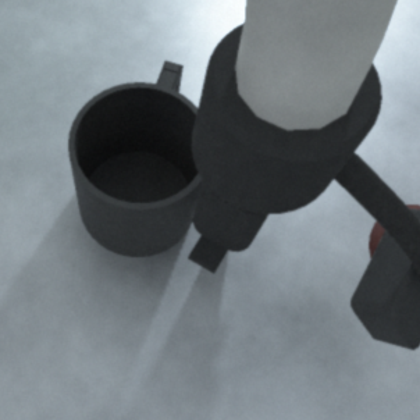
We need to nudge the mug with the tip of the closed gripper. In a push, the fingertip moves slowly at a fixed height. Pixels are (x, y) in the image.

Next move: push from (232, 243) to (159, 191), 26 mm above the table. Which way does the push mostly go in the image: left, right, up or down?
left

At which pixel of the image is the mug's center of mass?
(141, 171)

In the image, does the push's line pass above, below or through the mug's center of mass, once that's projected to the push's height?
Through it

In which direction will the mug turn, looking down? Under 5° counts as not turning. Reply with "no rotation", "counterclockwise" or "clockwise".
no rotation
